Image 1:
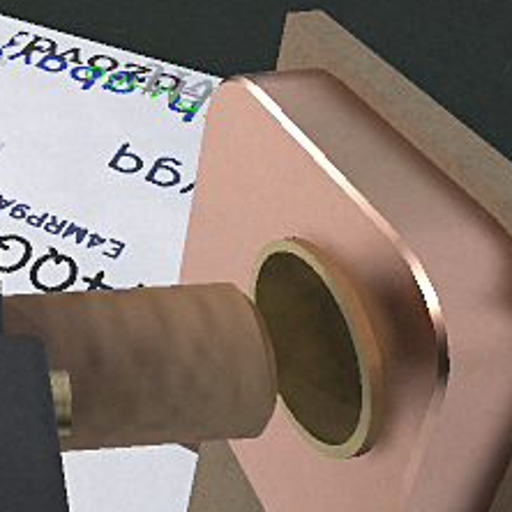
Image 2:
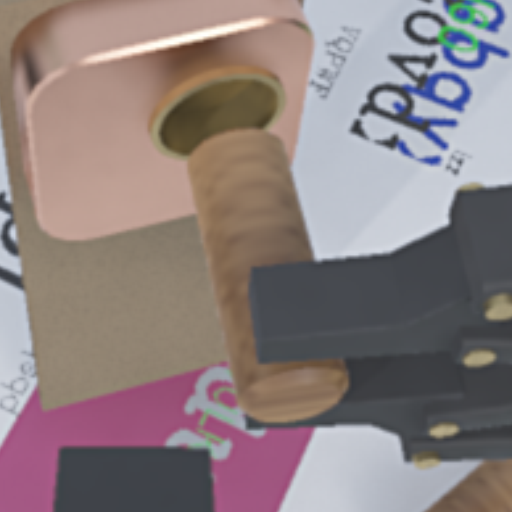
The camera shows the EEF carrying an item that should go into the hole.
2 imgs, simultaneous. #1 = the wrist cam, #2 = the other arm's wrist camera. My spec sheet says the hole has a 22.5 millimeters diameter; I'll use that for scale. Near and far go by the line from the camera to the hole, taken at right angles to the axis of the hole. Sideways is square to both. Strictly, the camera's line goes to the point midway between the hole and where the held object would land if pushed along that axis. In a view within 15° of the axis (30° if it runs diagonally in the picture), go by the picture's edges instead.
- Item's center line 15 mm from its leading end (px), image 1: (130, 364)
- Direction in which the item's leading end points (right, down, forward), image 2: [-0.16, -0.78, 0.61]
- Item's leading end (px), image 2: (234, 150)
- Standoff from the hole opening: 7.2 mm
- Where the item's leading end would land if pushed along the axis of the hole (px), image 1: (304, 347)
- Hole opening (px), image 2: (219, 118)
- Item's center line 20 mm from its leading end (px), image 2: (258, 251)
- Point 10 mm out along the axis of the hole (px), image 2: (237, 164)
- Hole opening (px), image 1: (303, 344)
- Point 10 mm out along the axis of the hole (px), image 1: (228, 357)
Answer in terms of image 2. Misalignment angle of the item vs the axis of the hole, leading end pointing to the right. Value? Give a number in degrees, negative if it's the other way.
6.8
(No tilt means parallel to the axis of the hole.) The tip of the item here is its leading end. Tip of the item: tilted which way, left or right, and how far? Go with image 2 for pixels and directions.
6.8° to the right
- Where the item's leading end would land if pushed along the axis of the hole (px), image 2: (221, 118)
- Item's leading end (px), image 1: (251, 356)
